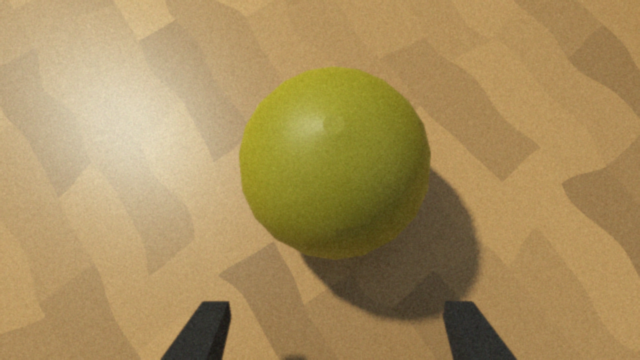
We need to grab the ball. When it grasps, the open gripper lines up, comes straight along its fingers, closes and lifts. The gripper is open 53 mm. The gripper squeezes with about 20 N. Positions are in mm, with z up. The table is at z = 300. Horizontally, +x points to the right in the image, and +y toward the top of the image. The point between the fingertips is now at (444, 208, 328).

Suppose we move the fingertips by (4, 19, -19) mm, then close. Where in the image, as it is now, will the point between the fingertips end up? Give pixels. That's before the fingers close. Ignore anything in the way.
(347, 245)

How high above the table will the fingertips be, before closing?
9 mm

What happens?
A finger catches its edge, and pushes it aside.
